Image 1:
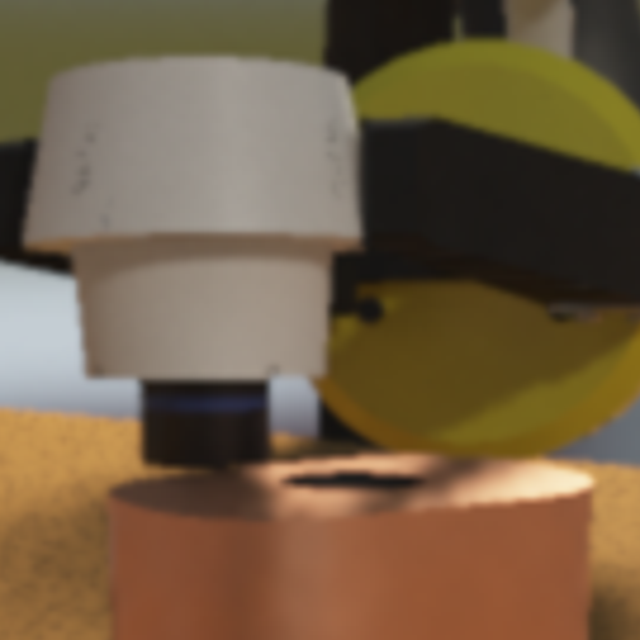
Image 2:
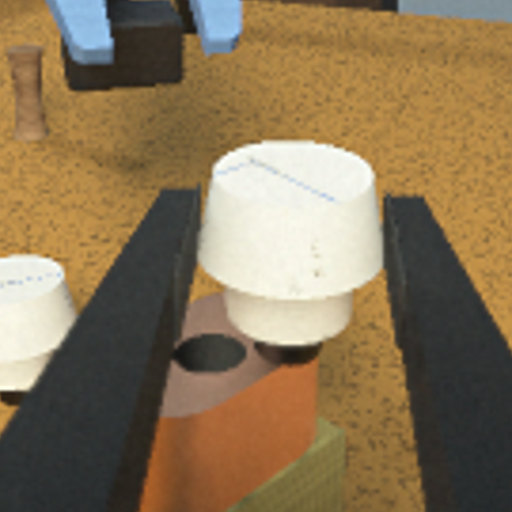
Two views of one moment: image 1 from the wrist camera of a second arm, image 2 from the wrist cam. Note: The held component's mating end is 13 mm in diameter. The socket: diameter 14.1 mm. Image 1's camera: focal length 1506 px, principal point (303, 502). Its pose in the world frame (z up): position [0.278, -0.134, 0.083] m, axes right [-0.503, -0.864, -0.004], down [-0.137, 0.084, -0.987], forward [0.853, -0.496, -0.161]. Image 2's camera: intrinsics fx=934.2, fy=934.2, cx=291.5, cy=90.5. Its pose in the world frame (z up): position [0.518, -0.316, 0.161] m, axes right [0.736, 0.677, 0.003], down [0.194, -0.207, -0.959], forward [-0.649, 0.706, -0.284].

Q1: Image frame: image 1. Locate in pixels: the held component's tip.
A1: (206, 463)
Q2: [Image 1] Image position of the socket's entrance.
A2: (352, 480)
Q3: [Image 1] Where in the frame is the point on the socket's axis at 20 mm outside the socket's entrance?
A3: (353, 270)
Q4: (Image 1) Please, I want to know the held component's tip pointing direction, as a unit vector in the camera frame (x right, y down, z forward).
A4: [0.01, 0.99, 0.10]
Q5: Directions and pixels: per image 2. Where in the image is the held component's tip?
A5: (288, 347)
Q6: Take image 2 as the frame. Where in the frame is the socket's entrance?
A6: (209, 353)
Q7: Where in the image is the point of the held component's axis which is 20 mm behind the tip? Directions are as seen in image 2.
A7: (290, 254)
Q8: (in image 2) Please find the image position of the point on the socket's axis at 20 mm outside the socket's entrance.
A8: (207, 258)
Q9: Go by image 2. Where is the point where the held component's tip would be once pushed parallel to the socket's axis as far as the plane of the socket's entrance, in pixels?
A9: (288, 352)
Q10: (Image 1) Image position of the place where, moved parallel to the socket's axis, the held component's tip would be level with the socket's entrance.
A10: (206, 474)
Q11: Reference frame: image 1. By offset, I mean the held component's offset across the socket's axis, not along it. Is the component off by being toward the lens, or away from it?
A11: Away from the lens, 4.3 mm.
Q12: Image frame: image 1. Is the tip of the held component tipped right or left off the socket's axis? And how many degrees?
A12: 0 deg
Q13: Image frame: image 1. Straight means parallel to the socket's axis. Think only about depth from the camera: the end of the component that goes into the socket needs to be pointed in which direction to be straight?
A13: Away from the camera
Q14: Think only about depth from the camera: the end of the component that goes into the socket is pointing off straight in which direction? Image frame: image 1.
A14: Toward the camera
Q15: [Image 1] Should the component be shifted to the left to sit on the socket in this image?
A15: No
